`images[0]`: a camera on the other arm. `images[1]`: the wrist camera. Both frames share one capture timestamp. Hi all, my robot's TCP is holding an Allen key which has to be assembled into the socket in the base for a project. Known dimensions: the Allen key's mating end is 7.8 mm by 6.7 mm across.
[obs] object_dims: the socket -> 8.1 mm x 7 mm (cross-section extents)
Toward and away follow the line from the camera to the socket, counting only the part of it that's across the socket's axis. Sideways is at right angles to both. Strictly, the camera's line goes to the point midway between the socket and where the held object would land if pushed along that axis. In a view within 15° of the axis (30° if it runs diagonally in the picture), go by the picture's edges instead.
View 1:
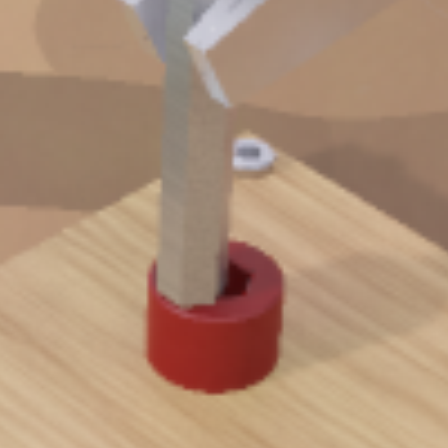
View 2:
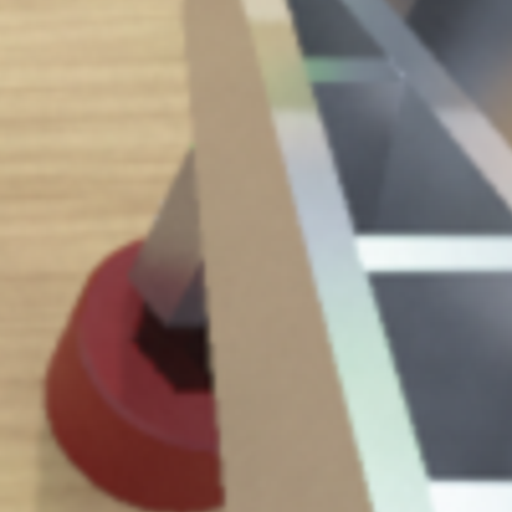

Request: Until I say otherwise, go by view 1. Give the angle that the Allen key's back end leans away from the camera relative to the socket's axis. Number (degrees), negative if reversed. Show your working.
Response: Tip at [191, 289]
20 mm back along its center line: [198, 136]
If it were straight, that would be at [198, 136]
The difference has a component of 0.0 px towards the camera
At about 5.55 px/mm, that's 0.0 / 5.55 = 0.0 mm
Its back end leans asin(0.0 / 20) = 0° that way
So: 0
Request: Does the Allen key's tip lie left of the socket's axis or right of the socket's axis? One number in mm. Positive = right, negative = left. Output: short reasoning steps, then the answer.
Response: Tip at [191, 289], socket at [216, 276]
Gap along the axis ≈ 0.1 mm
Pushed straight in, it lands at [191, 290]
Its miss has a component of 24.3 px left
Scale that way ≈ 9.16 px/mm
Offset = 24.3 / 9.16 = 2.7 mm
So: -2.7
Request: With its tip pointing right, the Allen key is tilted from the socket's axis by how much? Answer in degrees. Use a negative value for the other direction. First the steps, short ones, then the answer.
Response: Tip at [191, 289]
20 mm back along its center line: [198, 136]
If it were straight, that would be at [198, 136]
The difference has a component of 0.0 px right
At about 9.64 px/mm, that's 0.0 / 9.64 = 0.0 mm
Its back end leans asin(0.0 / 20) = 0° that way
So: 0
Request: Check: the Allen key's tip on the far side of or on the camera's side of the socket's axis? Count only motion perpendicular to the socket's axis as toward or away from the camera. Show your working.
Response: View 1: tip at [191, 289], socket at [216, 276]
View 2: tip at [187, 281], socket at [198, 336]
Let g be the gap along the axis, d the offset away from view 1's camera, and s the offset to the right in view 1
s ≈ -2.7 mm
In view 1 it looks -1.5 mm out along the axis: 0.79 g + 0.61 d = -1.5
In view 2 it looks -2.2 mm across the axis (right is positive): 0.99 d - 0.17 s = -2.2
Solving: g = 0.2 mm, d = -2.7 mm
So: Camera's side
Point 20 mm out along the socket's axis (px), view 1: [225, 124]
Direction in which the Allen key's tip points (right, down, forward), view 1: [-0.03, 0.72, 0.69]
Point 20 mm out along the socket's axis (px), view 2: [287, 176]
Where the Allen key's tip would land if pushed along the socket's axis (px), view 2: [186, 282]
